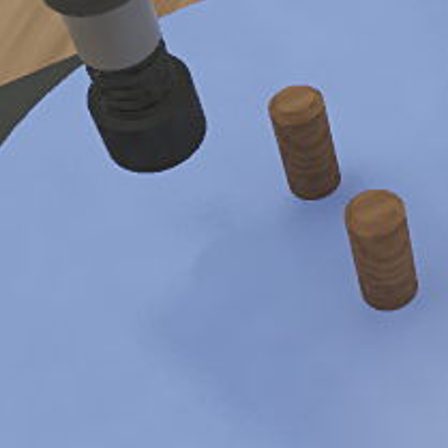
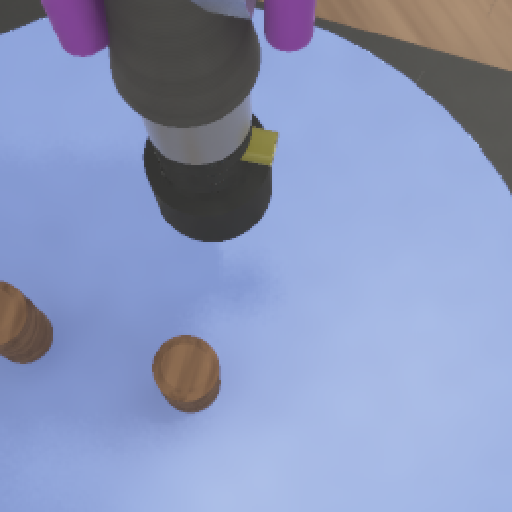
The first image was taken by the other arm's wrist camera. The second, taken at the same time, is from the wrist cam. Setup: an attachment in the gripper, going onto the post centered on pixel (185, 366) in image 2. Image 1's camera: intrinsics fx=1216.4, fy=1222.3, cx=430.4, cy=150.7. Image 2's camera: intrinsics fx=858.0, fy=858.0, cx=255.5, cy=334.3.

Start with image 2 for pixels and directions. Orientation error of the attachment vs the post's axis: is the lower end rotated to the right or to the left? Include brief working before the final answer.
Lower end at (213, 187)
50 mm back along its center line: (180, 36)
If it were straight, that would be at (207, 52)
The difference has a component of 27.1 px to the left
At about 7.93 px/mm, that's 27.1 / 7.93 = 3.4 mm
Its top leans asin(3.4 / 50) = 4° that way, so its lower end points to the right
Final answer: right
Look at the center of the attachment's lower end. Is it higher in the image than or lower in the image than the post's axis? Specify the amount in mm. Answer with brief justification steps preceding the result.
Lower end at (213, 187), post at (185, 366)
Gap along the axis ≈ 10.7 mm
Pushed straight on, it lands at (214, 205)
Its miss has a component of 160.7 px toward the top of the picture
Scale that way ≈ 5.06 px/mm
Offset = 160.7 / 5.06 = 31.8 mm
Final answer: 31.8 mm higher
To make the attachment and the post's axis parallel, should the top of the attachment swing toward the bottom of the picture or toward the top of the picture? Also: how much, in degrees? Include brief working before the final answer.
Lower end at (213, 187)
50 mm back along its center line: (180, 36)
If it were straight, that would be at (207, 52)
The difference has a component of 16.1 px toward the top of the picture
At about 7.34 px/mm, that's 16.1 / 7.34 = 2.2 mm
Its top leans asin(2.2 / 50) = 3° that way, so its lower end points toward the bottom of the picture
Final answer: 3° down
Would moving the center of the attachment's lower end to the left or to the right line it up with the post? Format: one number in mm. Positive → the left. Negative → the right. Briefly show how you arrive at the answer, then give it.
Lower end at (213, 187), post at (185, 366)
Gap along the axis ≈ 10.7 mm
Pushed straight on, it lands at (214, 205)
Its miss has a component of 27.7 px to the right
Scale that way ≈ 5.2 px/mm
Offset = 27.7 / 5.2 = 5.3 mm
Final answer: 5.3
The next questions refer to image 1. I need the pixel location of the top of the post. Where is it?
(294, 98)
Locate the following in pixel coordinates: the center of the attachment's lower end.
(156, 133)
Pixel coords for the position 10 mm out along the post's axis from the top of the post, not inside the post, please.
(286, 65)
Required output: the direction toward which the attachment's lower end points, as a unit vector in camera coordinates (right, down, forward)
[0.08, 0.62, 0.78]
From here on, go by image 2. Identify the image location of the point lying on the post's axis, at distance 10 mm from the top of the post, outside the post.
(182, 358)
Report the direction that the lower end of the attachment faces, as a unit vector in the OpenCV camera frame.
[0.04, 0.21, 0.98]
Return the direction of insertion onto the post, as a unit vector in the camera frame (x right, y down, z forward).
[-0.03, 0.17, 0.98]
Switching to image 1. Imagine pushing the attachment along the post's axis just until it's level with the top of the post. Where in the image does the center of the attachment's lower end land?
(169, 167)
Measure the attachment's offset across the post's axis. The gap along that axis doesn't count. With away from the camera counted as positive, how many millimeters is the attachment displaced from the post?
-9.7 mm
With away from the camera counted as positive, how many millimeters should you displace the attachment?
9.7 mm
